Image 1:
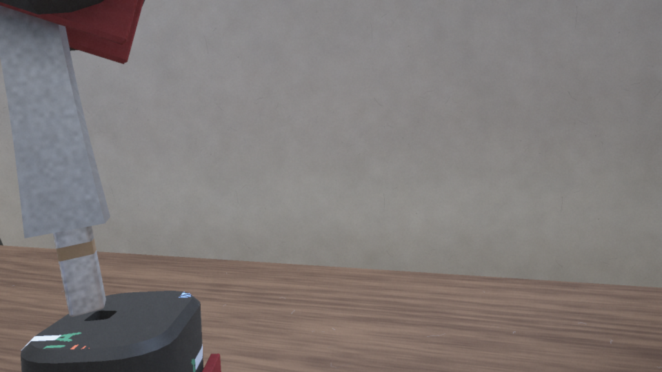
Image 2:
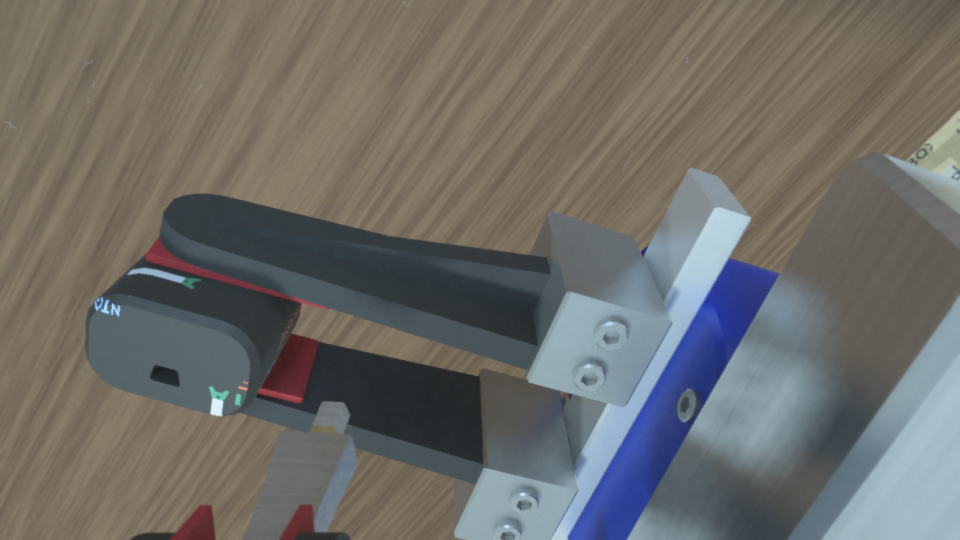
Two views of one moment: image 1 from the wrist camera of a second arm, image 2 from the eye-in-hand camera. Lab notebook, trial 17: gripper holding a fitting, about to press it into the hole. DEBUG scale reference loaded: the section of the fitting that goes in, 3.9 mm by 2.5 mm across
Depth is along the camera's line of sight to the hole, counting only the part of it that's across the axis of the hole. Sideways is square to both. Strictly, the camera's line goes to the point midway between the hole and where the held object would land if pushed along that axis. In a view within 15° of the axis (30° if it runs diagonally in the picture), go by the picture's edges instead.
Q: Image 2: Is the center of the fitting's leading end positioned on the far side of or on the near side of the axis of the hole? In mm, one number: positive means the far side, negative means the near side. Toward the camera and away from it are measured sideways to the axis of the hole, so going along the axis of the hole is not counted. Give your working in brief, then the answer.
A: Image 2: tip at (334, 408), hole at (165, 375)
Image 1: tip at (89, 308), hole at (101, 315)
Let g be the gap along the axis, d the offset away from image 2's camera, and s the offset to the right in image 2
s ≈ 21.7 mm
In image 2 it looks -7.8 mm out along the axis: 0.7 g + 0.71 d - 0.09 s = -7.8
In image 1 it looks 0.7 mm out along the axis: 0.96 g + 0.17 d - 0.21 s = 0.7
Solving: g = 8.4 mm, d = -16.5 mm
So: -16.5
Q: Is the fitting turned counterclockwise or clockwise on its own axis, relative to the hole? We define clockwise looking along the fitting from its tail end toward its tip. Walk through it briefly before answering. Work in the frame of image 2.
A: Across its tip, its midline runs from (320, 407) to (348, 408)
Matched to the hole, that would run from (320, 404) to (348, 412)
So it's rolled about 19° counterclockwise
So: counterclockwise
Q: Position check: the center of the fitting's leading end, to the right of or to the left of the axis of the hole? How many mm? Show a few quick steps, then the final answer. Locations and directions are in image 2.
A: Tip at (334, 408), hole at (165, 375)
Gap along the axis ≈ 8.2 mm
Pushed straight in, it lands at (349, 371)
Its miss has a component of 156.7 px right
Scale that way ≈ 7.22 px/mm
Offset = 156.7 / 7.22 = 21.7 mm
So: right, 21.7 mm
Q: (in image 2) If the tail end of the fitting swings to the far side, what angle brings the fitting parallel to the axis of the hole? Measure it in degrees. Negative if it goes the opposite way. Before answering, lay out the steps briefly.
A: Tip at (334, 408)
10 mm back along its center line: (310, 468)
If it were straight, that would be at (313, 461)
The difference has a component of 8.2 px to the far side
At about 6.38 px/mm, that's 8.2 / 6.38 = 1.3 mm
Its tail end leans asin(1.3 / 10) = 7° that way, so its tip points to the near side
So: -7
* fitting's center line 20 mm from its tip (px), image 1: (39, 58)
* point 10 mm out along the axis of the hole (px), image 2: (130, 420)
